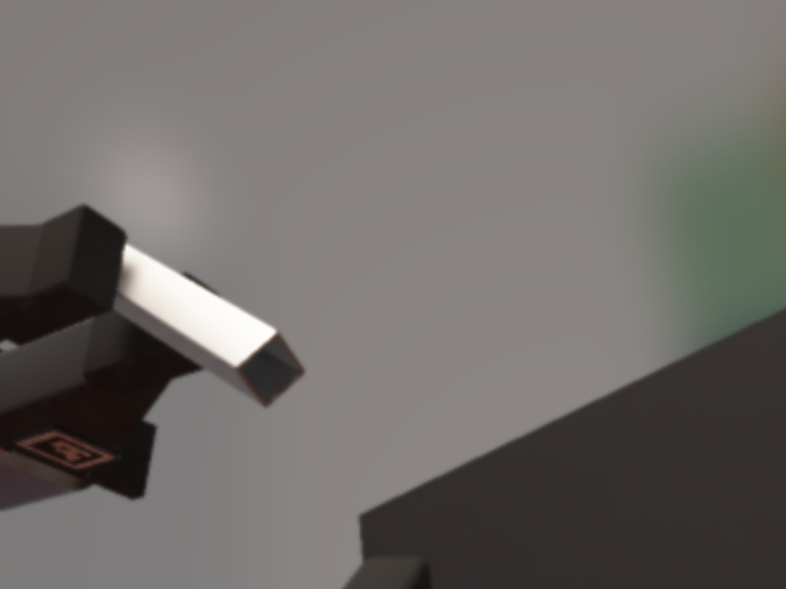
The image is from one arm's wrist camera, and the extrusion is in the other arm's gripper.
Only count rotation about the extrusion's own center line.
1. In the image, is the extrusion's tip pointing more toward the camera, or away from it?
toward
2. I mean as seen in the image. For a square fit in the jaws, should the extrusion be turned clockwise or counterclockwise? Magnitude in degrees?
counterclockwise, 19°
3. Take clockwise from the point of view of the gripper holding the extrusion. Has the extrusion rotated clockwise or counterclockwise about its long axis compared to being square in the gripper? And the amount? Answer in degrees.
counterclockwise, 19°
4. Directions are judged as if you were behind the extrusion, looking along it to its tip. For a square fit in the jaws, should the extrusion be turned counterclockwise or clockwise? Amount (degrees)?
clockwise, 19°
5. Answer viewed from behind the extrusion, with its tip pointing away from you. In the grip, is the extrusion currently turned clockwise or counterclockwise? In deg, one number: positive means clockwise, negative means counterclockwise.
-19
